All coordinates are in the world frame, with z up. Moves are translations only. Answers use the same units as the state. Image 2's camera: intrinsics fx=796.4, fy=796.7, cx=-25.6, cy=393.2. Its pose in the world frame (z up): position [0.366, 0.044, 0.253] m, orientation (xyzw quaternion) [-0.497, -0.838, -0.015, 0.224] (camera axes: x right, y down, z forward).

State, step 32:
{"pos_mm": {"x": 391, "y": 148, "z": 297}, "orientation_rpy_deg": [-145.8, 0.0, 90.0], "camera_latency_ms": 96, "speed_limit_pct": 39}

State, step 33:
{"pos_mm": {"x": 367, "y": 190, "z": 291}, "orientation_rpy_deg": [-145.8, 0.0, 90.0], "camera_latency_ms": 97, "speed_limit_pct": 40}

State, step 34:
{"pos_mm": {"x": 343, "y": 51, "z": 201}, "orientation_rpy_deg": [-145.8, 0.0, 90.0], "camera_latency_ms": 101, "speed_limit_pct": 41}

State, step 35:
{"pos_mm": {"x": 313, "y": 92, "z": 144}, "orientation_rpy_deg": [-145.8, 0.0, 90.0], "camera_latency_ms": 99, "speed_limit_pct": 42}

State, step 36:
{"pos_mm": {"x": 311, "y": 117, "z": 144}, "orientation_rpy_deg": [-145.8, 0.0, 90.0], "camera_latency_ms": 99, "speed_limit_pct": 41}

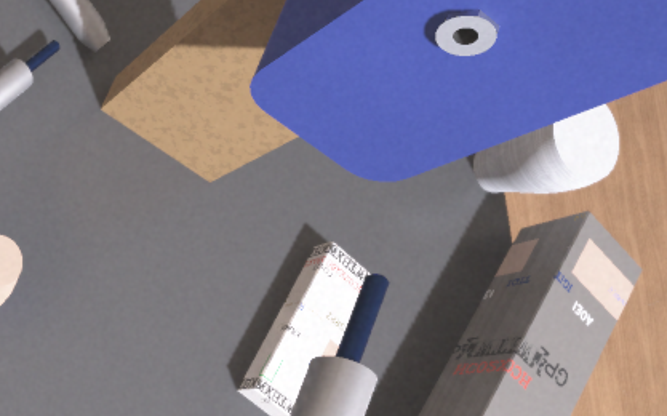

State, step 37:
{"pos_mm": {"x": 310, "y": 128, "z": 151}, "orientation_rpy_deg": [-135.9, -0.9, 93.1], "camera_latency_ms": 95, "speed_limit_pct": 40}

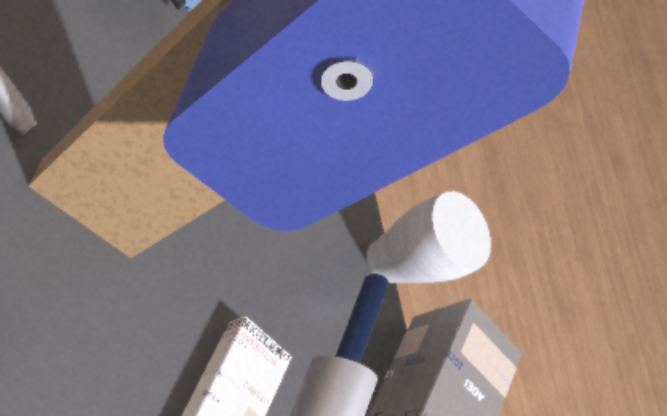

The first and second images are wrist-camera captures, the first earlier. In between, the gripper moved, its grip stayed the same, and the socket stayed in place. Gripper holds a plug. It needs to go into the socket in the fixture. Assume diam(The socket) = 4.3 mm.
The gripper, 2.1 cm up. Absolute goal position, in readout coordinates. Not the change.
{"x": 310, "y": 128, "z": 172}

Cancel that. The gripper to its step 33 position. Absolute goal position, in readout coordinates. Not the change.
{"x": 367, "y": 190, "z": 291}

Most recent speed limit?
40%
